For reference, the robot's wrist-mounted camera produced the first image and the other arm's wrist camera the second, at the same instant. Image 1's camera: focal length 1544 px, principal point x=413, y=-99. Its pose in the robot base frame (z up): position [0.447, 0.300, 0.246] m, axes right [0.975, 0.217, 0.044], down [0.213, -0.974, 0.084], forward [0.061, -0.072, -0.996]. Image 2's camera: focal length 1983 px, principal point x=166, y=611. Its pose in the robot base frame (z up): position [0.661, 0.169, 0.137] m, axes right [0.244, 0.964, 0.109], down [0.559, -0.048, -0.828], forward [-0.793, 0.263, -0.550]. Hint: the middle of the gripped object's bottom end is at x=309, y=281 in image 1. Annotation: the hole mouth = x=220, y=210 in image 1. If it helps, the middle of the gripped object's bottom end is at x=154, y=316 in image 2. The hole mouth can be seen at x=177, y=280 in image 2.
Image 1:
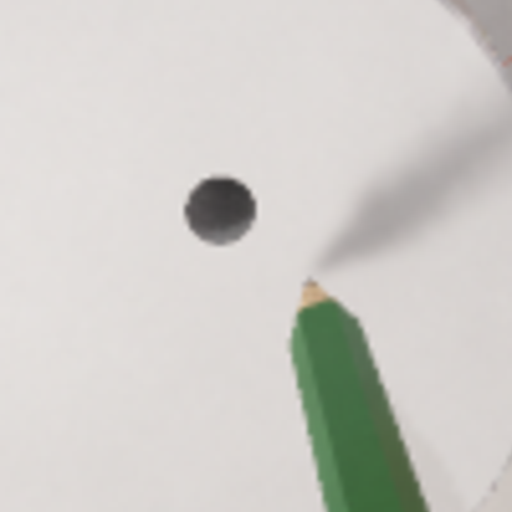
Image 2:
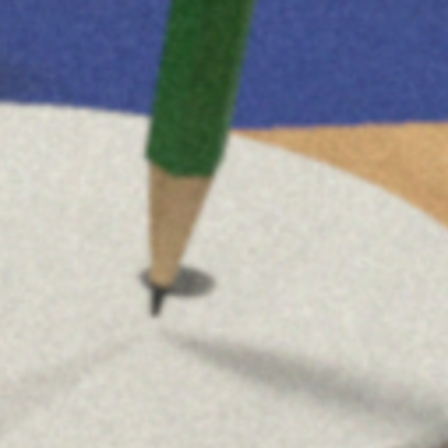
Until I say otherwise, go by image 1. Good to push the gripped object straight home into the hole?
No. Swing the gripped object's rear end 7 deg left, pivoting on its leading end. Move the gripped object 13.7 mm left and 7.3 mm towards the camera. Then guide it straight in.
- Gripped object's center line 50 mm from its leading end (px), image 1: x=353, y=432
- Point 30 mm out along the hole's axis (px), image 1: x=200, y=282
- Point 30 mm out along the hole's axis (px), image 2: x=206, y=42
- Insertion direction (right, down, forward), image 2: [-0.11, 0.83, 0.55]
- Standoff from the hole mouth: 2.0 mm
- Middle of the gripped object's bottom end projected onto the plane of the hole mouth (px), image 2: x=152, y=331
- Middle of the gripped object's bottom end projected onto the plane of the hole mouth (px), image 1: x=309, y=276
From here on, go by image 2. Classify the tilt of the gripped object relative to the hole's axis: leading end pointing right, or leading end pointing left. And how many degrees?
Left, 3 deg
